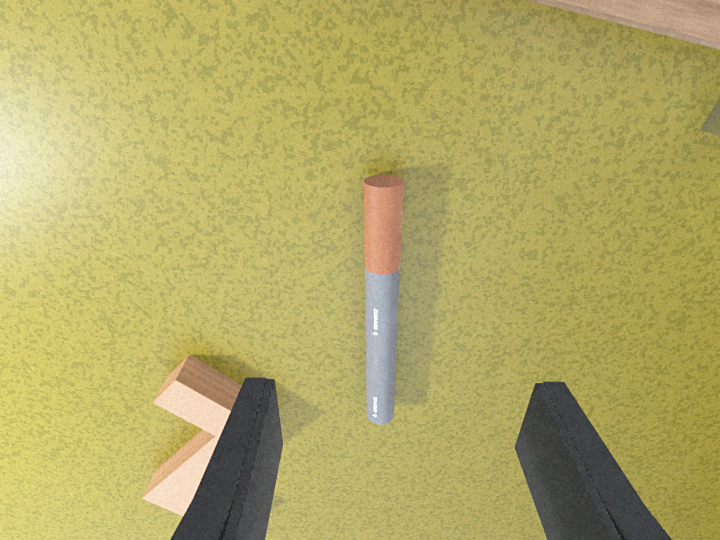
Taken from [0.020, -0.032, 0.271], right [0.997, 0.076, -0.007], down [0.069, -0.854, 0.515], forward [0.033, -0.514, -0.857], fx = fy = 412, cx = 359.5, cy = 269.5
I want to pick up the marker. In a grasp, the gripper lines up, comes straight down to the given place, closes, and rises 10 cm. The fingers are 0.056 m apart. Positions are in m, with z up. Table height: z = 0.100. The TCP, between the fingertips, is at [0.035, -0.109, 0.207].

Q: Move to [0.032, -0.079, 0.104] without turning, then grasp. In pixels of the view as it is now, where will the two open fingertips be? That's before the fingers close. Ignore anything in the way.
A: [316, 157] and [454, 159]

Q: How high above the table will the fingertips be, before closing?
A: 0.004 m

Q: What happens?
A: It's held firmly, and lifts cleanly.

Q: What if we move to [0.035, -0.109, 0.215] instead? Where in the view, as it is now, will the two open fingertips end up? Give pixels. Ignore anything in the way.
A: [273, 441] and [535, 445]

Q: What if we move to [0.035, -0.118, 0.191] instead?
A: [290, 387] and [494, 390]

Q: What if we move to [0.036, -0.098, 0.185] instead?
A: [297, 317] and [511, 320]

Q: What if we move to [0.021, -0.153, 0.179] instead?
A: [257, 431] and [420, 433]

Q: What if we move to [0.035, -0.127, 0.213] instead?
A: [277, 483] and [510, 486]

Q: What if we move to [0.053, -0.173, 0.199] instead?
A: [343, 527] and [513, 530]

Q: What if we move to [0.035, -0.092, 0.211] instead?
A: [274, 372] and [552, 376]

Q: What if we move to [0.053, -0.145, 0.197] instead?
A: [350, 471] and [539, 473]
